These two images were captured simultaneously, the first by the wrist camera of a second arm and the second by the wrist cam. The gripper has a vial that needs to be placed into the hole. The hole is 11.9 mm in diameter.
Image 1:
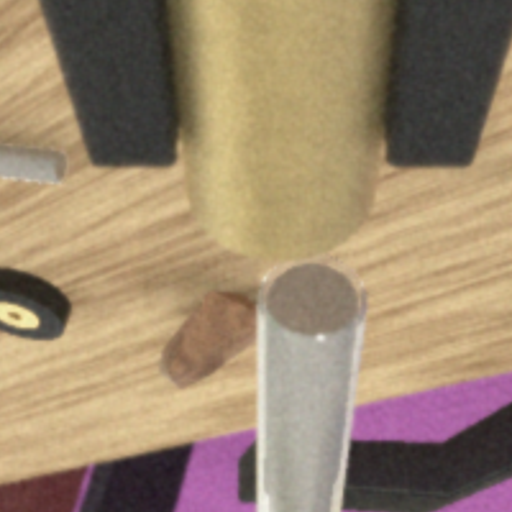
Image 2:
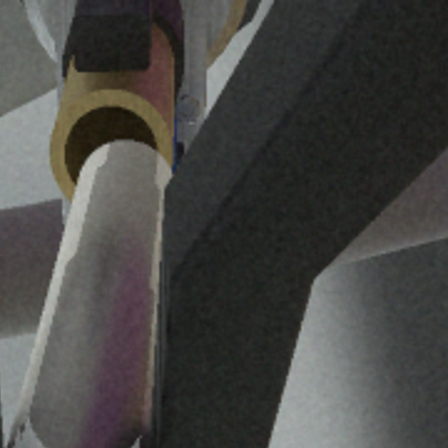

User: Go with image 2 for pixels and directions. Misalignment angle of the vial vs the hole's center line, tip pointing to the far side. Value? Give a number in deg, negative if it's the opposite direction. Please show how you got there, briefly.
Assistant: Tip at [126, 187]
50 mm back along its center line: [88, 400]
If it were straight, that would be at [106, 392]
The difference has a component of 10.8 px to the far side
At about 11.27 px/mm, that's 10.8 / 11.27 = 1.0 mm
Its rear end leans asin(1.0 / 50) = 1° that way, so its tip points to the near side
So: -1
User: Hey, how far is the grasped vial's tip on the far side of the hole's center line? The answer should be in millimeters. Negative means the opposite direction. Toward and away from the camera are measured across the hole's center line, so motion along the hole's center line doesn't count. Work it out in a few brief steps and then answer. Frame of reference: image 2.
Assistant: Image 2: tip at [126, 187], hole at [111, 155]
Image 1: tip at [313, 293], hole at [281, 181]
Let g be the gap along the axis, d the offset away from image 2's camera, and s the offset to the right in image 2
s ≈ 2.3 mm
In image 2 it looks 3.1 mm out along the axis: 0.29 g + 0.96 d - 0.02 s = 3.1
In image 1 it looks 10.9 mm out along the axis: 0.59 g + 0.11 d - 0.8 s = 10.9
Solving: g = 22.2 mm, d = -3.4 mm
So: -3.4
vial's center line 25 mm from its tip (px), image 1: [305, 413]
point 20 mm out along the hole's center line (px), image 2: [103, 209]
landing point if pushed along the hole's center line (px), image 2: [132, 129]
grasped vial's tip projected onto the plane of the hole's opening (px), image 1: [318, 155]
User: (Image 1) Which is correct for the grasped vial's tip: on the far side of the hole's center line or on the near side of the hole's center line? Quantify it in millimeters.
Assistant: 2.8 mm to the far side
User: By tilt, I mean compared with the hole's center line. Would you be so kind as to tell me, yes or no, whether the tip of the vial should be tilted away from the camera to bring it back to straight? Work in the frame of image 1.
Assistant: No
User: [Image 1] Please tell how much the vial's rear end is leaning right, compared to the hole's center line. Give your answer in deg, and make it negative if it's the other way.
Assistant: -1
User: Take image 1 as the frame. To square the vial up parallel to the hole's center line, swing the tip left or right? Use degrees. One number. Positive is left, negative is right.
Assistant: 1
